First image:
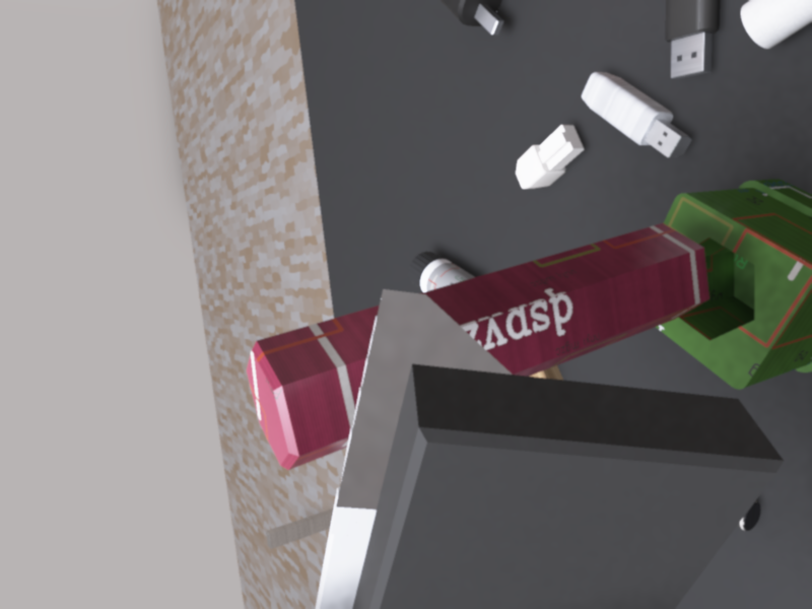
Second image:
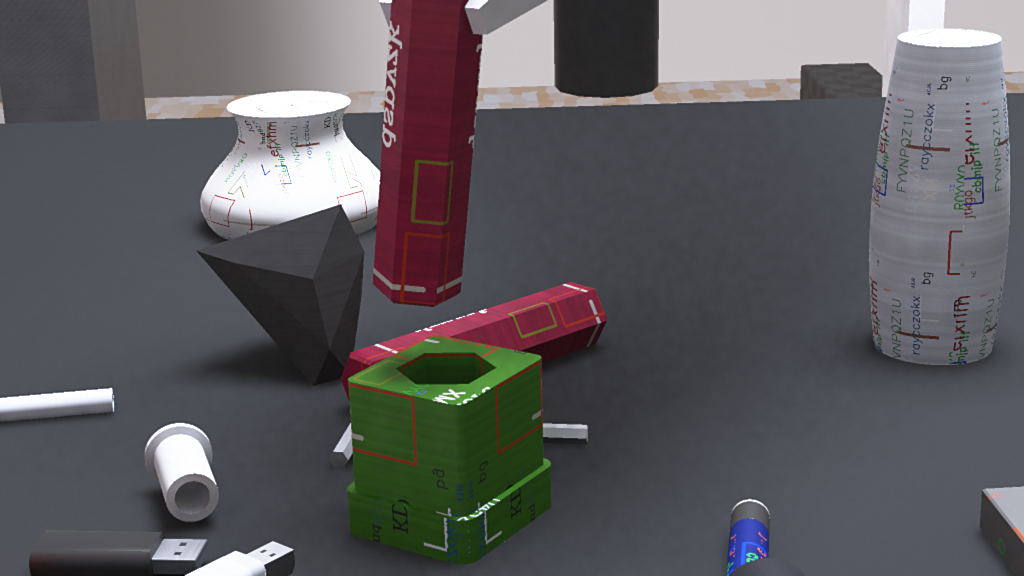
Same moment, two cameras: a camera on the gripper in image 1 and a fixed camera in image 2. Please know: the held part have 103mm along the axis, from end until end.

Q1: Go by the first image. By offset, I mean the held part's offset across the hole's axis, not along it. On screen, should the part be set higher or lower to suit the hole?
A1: lower

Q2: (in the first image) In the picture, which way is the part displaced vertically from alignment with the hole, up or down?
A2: Up

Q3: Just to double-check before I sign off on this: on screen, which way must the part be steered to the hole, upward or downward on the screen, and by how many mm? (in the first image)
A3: Downward, 6.6 mm

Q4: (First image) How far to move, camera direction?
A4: 5.5 mm away from the camera.

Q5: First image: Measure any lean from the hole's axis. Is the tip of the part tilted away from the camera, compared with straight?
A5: No

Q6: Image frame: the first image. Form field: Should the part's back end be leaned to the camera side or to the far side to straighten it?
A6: The back end should be leaned 5° to the camera side.

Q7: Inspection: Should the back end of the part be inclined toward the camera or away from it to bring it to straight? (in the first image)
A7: The back end should be inclined 5° toward the camera.

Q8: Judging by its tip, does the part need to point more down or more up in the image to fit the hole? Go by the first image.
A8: down
